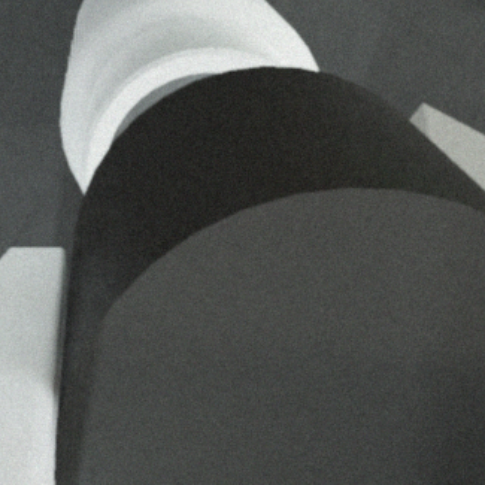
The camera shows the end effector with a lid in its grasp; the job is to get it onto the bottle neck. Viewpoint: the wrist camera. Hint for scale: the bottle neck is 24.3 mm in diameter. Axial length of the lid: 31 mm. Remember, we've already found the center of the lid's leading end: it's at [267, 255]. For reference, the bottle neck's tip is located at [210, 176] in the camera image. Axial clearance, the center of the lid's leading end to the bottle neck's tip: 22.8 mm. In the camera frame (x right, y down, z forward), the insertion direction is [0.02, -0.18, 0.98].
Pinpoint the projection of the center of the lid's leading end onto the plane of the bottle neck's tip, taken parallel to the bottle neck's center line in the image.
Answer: [235, 171]
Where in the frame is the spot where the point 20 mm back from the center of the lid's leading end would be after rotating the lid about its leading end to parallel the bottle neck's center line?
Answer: [313, 376]
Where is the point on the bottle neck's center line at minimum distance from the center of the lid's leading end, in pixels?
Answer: [236, 261]
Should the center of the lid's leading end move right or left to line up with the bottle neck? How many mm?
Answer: 2.3 mm left
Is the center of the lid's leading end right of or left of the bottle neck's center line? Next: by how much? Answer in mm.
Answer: 2.3 mm right
